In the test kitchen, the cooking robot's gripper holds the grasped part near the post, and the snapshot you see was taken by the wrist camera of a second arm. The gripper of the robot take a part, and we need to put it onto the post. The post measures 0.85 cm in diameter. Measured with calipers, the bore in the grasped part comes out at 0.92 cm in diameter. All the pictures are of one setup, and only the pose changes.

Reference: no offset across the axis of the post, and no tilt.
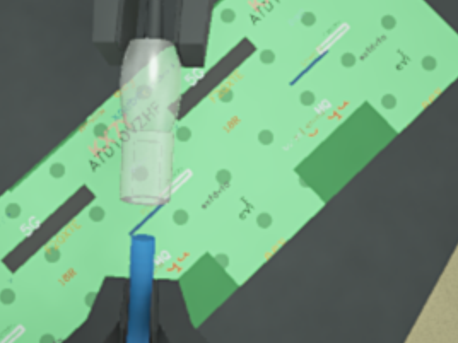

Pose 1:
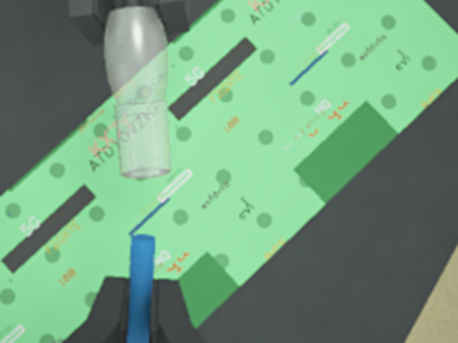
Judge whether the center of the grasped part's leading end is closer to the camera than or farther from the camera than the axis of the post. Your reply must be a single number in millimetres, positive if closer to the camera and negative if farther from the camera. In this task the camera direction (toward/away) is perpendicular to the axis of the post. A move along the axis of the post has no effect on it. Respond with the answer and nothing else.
0

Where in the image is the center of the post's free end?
[143, 237]

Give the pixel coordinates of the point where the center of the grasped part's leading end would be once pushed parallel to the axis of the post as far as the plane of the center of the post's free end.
[143, 237]

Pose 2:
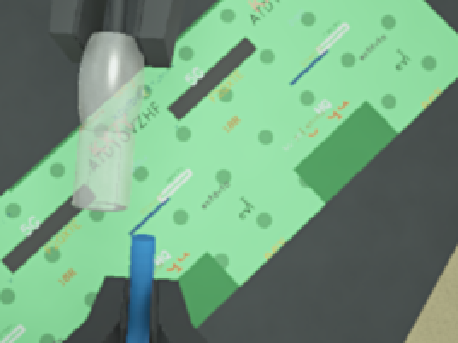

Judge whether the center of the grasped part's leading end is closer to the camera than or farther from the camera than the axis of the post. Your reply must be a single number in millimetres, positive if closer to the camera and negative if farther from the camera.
+9

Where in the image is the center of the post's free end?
[143, 237]

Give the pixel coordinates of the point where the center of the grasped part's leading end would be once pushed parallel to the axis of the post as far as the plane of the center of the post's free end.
[99, 244]

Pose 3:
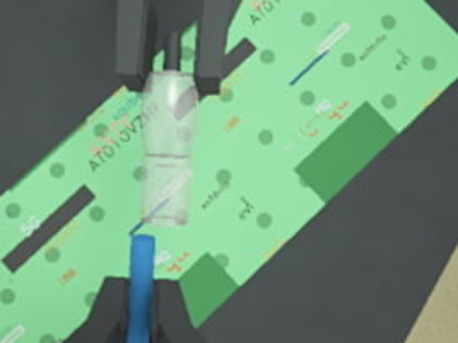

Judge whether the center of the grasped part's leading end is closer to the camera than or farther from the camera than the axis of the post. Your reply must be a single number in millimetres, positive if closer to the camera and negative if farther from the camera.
-7

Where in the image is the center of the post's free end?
[143, 237]

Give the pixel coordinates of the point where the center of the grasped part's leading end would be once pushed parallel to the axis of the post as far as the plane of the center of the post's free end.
[163, 232]

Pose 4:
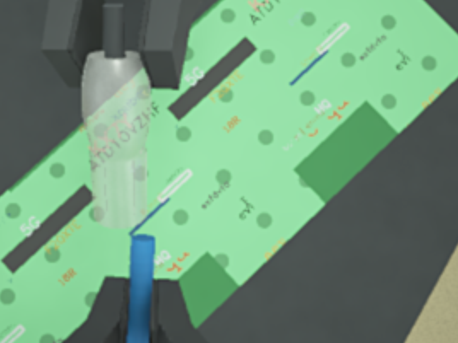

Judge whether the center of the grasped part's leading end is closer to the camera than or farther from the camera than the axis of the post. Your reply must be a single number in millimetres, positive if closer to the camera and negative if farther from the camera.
+2

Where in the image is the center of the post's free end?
[143, 237]

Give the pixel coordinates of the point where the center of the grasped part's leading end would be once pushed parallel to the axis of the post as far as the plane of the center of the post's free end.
[119, 238]

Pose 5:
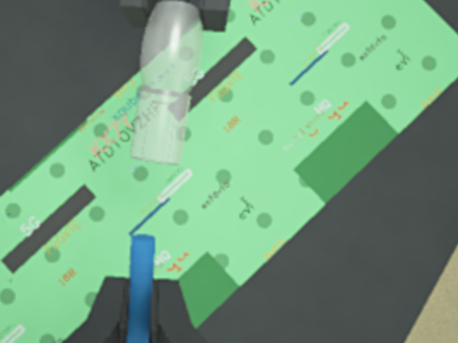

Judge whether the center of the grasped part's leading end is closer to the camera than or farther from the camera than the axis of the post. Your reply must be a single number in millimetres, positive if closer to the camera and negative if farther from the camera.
-3

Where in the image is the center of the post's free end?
[143, 237]

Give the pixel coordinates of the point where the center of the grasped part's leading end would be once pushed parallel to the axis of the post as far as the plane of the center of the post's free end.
[150, 235]

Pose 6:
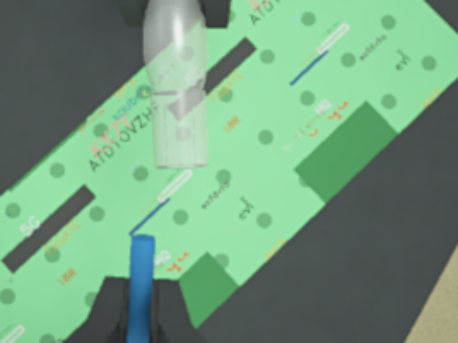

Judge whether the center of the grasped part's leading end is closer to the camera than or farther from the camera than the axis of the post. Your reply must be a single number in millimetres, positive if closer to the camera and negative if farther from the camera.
+6

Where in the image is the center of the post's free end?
[143, 237]

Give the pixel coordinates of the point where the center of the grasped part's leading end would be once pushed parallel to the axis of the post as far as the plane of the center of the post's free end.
[177, 245]

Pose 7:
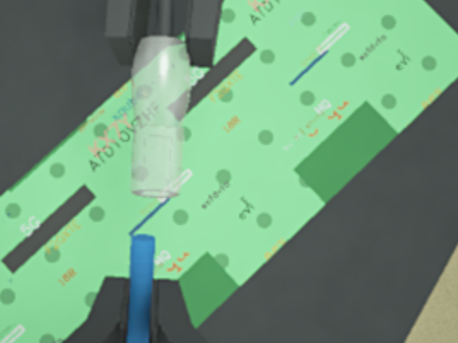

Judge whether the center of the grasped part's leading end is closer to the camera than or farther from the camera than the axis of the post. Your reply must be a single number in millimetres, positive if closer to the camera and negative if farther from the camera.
-4

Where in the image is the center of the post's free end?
[143, 237]

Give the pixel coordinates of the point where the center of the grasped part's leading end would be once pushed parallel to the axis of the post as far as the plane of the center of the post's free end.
[153, 234]
